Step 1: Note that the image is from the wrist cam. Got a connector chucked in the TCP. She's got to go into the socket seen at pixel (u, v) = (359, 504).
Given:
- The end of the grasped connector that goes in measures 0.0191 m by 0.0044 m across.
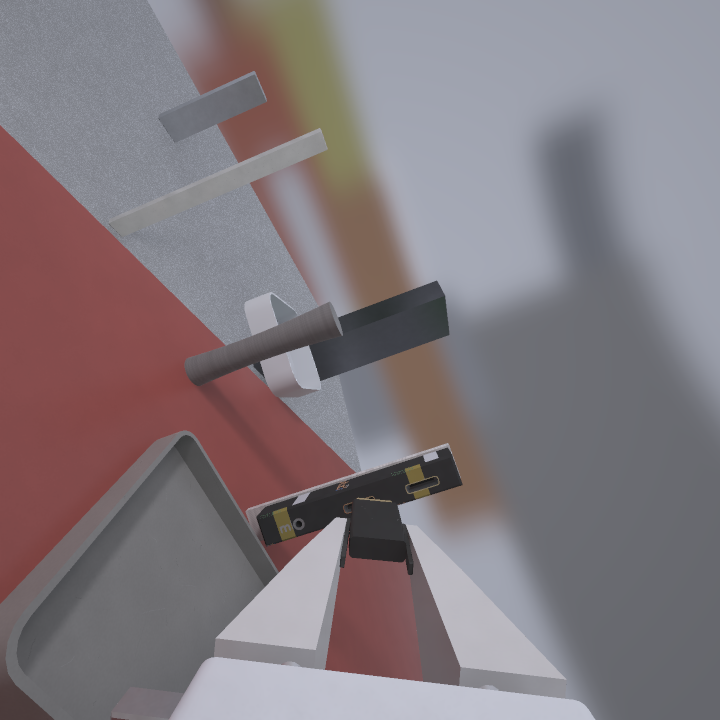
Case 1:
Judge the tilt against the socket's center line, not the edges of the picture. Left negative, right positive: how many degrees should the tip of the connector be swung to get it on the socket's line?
5°
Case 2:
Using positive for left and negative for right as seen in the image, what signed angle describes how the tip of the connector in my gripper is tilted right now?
5°
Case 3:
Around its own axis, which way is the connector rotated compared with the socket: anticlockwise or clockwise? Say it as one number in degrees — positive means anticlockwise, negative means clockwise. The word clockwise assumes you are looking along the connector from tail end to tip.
-25
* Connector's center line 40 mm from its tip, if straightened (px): [367, 540]
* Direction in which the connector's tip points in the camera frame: [0.01, 0.01, 1.00]
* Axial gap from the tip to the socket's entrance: 28.8 mm
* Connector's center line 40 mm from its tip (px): [376, 539]
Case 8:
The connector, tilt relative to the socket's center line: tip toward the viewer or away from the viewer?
Away
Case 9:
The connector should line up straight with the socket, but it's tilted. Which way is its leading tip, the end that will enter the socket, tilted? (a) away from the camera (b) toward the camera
a
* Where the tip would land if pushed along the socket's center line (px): [376, 484]
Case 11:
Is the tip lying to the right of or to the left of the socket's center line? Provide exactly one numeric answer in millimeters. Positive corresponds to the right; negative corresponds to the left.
7.8
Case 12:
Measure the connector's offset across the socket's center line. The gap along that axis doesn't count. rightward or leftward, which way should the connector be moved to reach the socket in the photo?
leftward
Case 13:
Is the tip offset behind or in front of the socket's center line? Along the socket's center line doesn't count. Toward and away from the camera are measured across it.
In front
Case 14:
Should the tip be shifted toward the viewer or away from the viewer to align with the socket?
Away
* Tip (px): [373, 503]
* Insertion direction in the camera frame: [0.10, -0.01, 0.99]
